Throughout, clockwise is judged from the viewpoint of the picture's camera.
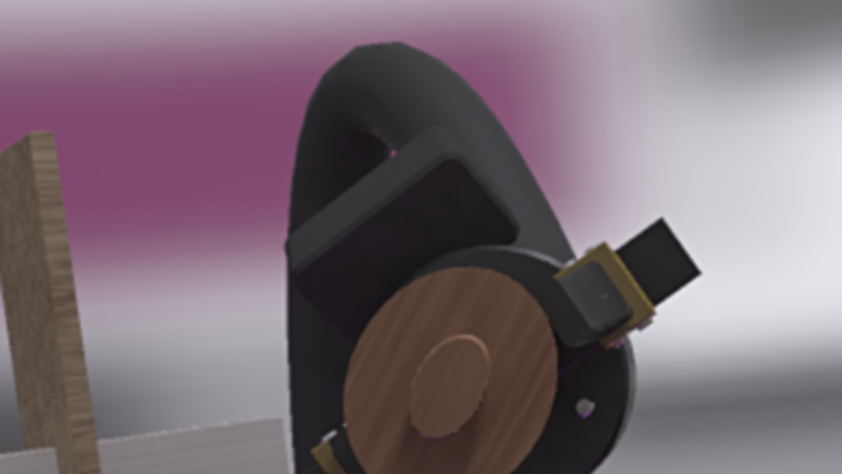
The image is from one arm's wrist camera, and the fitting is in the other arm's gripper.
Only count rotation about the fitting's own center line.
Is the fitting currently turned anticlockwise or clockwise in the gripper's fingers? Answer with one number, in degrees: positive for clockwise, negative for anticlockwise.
-27
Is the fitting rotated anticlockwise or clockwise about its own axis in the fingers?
Anticlockwise
